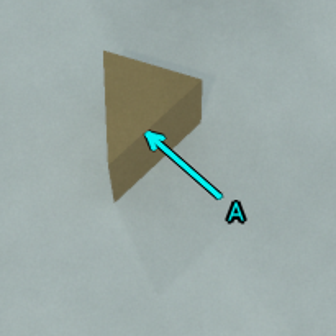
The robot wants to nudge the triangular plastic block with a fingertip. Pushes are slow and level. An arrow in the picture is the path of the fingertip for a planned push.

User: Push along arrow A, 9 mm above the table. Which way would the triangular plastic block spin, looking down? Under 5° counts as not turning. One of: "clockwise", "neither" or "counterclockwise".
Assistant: neither
